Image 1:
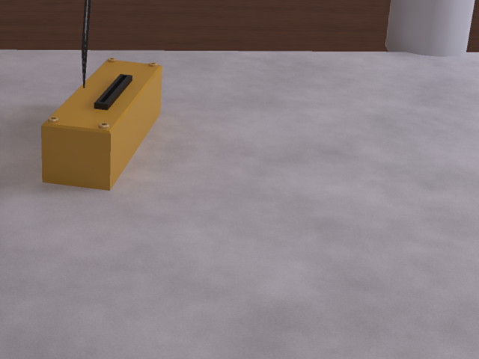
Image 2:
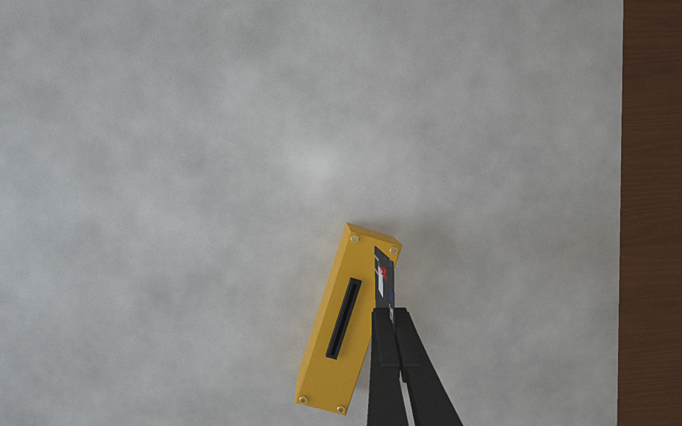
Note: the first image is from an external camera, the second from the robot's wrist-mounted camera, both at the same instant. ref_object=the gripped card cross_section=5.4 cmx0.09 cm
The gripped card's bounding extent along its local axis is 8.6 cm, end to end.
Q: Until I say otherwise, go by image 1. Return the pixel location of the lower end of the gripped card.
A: (83, 68)

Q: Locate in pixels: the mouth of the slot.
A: (114, 88)

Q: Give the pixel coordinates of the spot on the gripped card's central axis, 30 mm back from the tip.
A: (86, 20)

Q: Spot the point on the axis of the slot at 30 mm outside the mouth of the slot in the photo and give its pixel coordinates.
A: (114, 41)

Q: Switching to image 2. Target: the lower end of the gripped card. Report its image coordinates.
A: (375, 286)

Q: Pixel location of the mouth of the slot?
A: (343, 319)

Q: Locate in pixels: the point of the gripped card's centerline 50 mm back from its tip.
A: (384, 304)

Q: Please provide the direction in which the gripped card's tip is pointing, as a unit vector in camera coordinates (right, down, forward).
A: [0.00, 0.00, 1.00]

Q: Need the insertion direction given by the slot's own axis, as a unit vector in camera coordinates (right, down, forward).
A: [-0.06, -0.11, 0.99]

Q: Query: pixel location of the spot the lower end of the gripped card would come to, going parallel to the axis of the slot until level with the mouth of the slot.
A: (371, 277)

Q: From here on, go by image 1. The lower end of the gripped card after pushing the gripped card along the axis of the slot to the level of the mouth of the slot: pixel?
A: (82, 104)

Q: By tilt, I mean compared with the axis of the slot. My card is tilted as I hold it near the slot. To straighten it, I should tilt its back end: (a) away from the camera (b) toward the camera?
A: a

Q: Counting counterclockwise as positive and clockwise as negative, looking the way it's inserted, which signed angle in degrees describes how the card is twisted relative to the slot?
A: 18°

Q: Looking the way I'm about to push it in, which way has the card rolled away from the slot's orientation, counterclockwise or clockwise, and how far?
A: Counterclockwise, 18°.

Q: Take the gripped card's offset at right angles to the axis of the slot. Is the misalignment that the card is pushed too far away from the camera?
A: No

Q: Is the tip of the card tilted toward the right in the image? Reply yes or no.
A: no

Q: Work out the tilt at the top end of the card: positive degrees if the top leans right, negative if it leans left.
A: +3°

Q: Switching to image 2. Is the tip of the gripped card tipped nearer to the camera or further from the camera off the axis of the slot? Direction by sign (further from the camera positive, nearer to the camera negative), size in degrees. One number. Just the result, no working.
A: 7

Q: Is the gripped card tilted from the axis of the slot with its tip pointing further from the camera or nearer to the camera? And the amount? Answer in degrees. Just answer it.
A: Further, 7°

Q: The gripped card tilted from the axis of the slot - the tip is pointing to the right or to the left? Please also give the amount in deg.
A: Right, 1°
